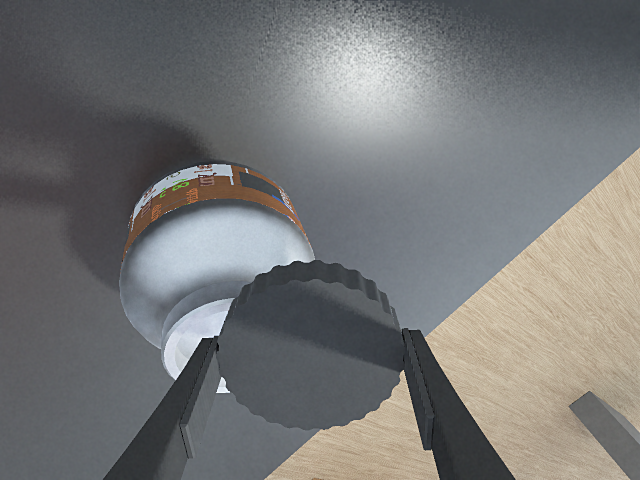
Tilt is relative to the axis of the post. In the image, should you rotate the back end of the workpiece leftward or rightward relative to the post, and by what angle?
Rightward, 15°
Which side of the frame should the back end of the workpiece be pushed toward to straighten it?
Right
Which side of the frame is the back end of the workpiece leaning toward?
Left
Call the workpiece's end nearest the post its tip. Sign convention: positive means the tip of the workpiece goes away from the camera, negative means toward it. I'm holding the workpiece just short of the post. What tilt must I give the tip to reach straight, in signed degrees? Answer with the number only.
-12
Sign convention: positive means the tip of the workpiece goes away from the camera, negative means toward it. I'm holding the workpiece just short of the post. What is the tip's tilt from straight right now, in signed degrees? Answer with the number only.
12
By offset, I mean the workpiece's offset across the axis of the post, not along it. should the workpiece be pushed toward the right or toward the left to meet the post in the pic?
toward the left
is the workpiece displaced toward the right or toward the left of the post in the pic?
toward the right
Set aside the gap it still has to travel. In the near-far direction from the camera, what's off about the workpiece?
It's too near the camera.
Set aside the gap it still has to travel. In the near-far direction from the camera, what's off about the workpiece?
It's too near the camera.
